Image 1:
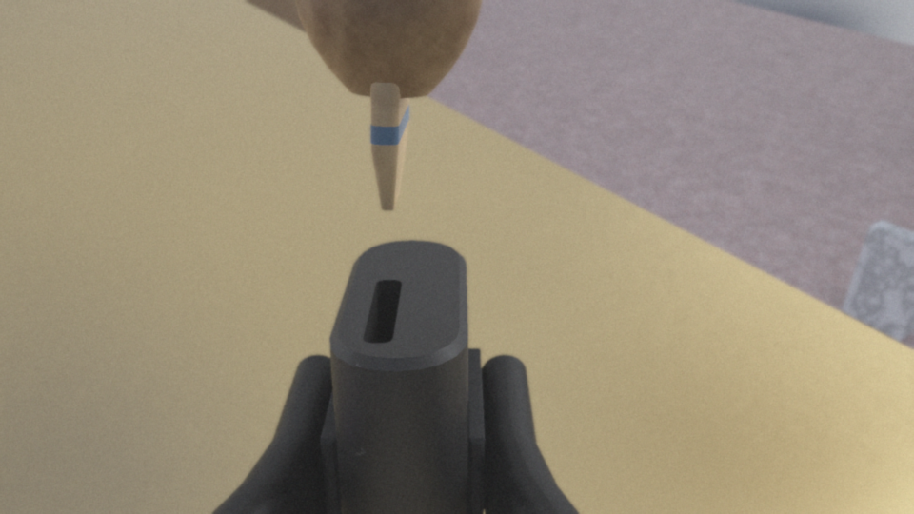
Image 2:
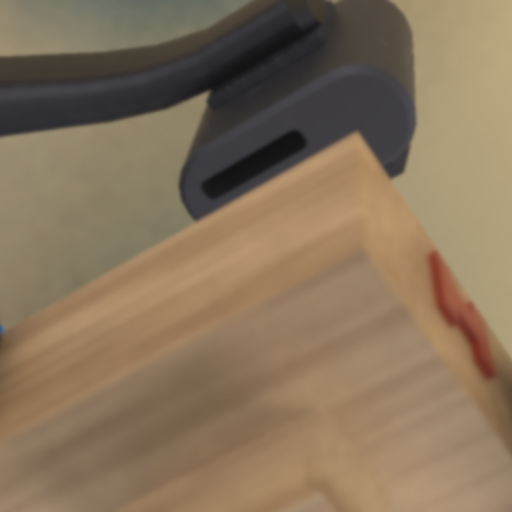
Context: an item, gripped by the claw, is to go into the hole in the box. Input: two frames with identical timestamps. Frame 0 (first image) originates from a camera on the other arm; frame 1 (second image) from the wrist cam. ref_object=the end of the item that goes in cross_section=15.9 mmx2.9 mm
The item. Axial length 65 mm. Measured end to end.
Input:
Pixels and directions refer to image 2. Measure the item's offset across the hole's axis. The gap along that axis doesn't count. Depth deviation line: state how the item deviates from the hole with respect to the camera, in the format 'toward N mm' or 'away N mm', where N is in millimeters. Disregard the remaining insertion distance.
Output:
toward 3.2 mm
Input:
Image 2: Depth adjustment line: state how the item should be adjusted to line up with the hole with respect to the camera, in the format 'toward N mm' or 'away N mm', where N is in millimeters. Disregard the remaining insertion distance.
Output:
away 3.2 mm
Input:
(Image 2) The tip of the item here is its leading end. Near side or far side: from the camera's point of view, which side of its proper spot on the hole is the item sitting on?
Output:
Near side
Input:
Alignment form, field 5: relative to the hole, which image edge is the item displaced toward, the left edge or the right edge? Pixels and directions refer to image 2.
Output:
Right edge
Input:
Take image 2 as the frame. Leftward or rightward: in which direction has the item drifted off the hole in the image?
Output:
Rightward
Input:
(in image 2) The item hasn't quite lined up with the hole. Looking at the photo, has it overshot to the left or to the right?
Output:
It has overshot to the right.
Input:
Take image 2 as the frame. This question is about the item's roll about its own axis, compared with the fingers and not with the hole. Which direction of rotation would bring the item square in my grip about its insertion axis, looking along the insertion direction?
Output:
Clockwise
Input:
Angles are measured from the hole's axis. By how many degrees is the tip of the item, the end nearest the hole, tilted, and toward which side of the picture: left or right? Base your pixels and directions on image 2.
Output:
3° to the left
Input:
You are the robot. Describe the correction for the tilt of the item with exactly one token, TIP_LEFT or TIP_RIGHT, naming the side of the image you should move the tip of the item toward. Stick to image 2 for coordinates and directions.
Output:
TIP_RIGHT
